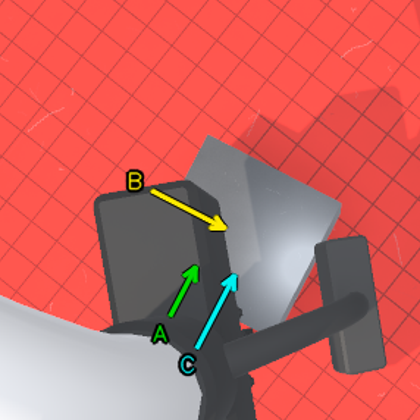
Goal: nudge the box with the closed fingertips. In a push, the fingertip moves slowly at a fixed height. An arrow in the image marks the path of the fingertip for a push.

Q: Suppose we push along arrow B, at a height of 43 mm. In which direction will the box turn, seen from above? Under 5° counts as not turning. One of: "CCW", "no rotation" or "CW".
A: no rotation

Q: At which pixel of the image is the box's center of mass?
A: [245, 239]

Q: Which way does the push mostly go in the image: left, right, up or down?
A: right

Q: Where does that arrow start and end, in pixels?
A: From [152, 191] to [223, 227]
